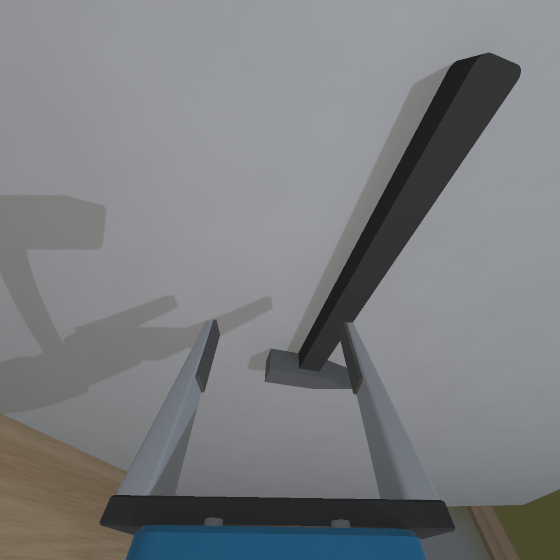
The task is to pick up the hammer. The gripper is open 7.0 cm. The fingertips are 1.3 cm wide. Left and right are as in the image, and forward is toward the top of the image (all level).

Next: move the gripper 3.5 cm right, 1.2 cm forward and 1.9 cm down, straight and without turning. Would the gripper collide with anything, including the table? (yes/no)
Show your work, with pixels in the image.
Path of the gripper's tip: [279, 328] to [337, 291]
Height above the table: 5.0 cm to 3.1 cm
Nothing is in the way.
Answer: no
